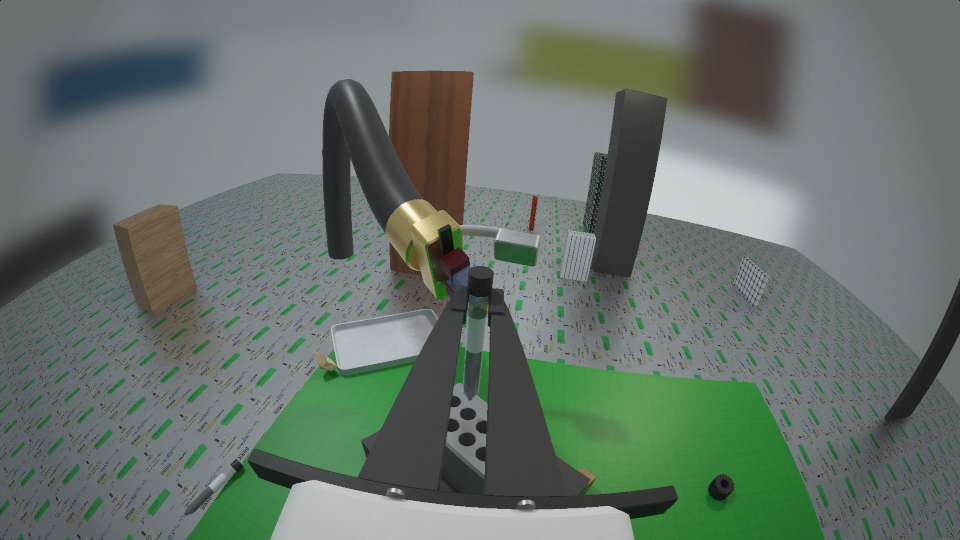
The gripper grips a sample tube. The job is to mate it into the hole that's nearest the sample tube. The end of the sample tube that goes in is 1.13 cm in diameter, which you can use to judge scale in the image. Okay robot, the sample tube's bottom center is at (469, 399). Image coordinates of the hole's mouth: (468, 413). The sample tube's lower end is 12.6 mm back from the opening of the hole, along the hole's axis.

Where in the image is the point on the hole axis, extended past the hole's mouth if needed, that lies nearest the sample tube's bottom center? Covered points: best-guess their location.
(468, 402)

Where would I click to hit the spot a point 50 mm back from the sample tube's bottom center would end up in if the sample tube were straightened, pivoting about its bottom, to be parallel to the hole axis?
(474, 346)

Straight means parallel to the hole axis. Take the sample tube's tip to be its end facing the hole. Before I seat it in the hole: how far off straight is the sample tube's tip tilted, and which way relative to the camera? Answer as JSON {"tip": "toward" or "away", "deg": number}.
{"tip": "away", "deg": 4}

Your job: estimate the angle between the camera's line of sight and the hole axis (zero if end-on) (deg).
40°

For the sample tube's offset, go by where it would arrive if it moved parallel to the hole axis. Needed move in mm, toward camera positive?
3 mm

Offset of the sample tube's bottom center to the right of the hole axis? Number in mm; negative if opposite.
0

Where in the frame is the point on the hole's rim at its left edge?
(459, 413)

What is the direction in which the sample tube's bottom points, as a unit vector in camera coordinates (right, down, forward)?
[-0.07, 0.87, 0.50]

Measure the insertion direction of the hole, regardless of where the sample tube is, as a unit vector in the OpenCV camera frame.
[-0.08, 0.90, 0.44]

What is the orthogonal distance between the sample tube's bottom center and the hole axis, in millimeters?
3 mm
